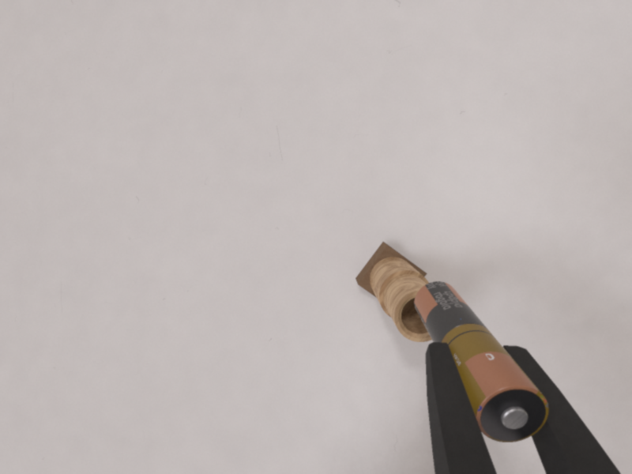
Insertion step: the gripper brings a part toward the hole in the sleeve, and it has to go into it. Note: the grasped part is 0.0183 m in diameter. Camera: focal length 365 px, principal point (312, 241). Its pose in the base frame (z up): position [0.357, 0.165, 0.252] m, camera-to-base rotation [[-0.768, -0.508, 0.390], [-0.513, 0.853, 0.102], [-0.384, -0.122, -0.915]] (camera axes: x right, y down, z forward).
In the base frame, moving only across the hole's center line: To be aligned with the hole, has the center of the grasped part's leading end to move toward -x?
Yes

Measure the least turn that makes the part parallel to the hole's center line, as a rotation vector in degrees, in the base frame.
[7, 5, 3]

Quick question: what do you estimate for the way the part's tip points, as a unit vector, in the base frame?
[0.51, -0.17, -0.84]

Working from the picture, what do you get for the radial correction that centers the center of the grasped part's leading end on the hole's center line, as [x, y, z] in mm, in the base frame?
[-4.8, 11.6, -2.9]

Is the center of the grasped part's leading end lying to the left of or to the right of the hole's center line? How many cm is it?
Right, 0.11 cm

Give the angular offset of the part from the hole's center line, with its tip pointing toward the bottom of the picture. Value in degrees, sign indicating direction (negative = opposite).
-8.7

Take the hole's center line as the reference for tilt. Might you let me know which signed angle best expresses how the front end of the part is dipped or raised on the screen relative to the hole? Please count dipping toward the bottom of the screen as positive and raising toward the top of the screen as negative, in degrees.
-8.7°

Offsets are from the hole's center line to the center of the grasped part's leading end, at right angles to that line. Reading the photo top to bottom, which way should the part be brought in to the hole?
Toward the bottom

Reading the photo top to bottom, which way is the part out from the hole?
Toward the top

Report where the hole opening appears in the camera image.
(421, 316)

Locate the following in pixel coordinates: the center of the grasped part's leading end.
(435, 300)

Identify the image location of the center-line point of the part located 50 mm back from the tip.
(487, 377)

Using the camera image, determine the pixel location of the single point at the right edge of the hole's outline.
(441, 316)

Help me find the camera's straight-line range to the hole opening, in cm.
18.4 cm

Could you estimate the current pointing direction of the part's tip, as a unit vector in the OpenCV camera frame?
[0.01, -0.30, 0.95]

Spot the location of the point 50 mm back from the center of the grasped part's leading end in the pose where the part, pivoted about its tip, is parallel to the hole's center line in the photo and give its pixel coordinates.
(490, 354)

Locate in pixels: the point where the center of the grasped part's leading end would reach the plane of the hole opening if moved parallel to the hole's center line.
(425, 290)
